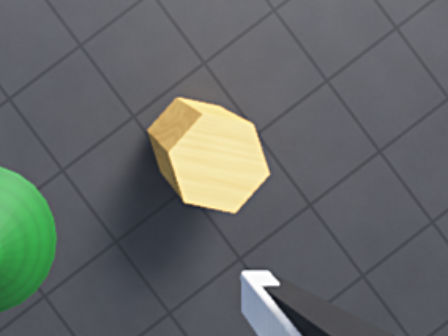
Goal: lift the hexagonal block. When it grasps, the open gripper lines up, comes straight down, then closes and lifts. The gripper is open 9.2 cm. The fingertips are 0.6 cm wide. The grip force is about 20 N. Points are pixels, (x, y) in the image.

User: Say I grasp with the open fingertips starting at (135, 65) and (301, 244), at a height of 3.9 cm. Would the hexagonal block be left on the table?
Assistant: No.
